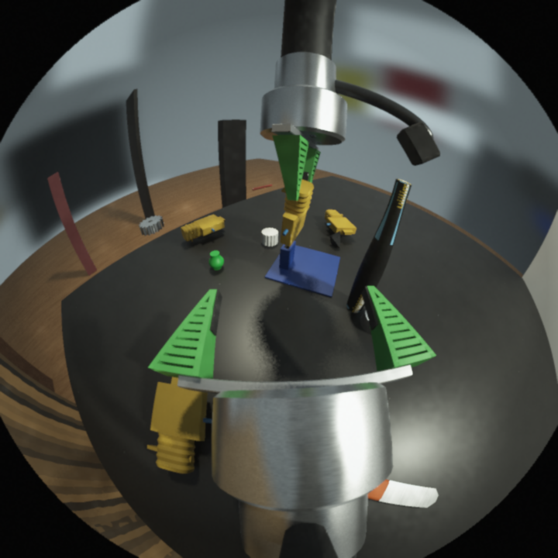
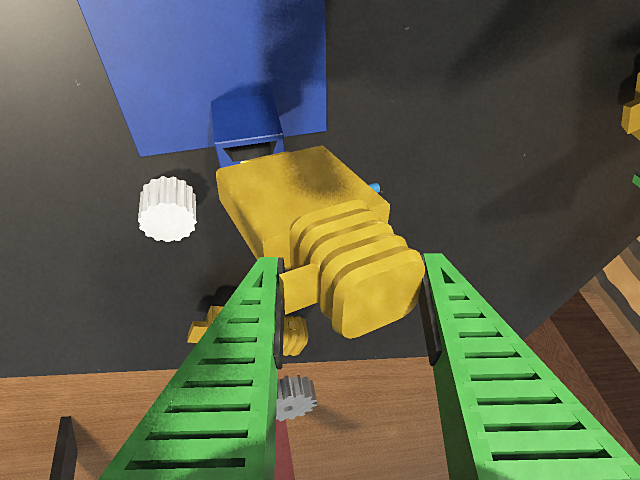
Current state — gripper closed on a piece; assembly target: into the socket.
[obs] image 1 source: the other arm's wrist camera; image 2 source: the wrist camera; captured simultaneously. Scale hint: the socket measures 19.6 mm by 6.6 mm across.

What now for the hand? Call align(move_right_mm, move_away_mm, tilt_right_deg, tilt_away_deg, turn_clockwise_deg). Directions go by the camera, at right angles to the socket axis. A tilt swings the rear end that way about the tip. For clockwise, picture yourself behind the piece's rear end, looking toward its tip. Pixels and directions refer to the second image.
align(-3.9, 3.8, -16, 7, -5)
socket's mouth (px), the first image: x=288, y=244
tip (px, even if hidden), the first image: x=291, y=238
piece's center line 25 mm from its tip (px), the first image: x=294, y=222
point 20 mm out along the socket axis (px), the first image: x=289, y=230
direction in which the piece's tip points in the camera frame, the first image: [-0.07, 0.48, 0.87]
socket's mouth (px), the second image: x=251, y=151
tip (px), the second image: x=264, y=162
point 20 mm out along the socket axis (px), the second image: x=257, y=187
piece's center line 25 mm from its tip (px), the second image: x=296, y=199
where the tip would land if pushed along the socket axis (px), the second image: x=260, y=141
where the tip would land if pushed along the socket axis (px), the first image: x=290, y=247
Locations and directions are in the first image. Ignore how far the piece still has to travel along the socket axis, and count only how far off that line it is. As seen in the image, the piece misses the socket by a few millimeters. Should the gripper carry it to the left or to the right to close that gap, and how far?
To the left, 2.8 mm
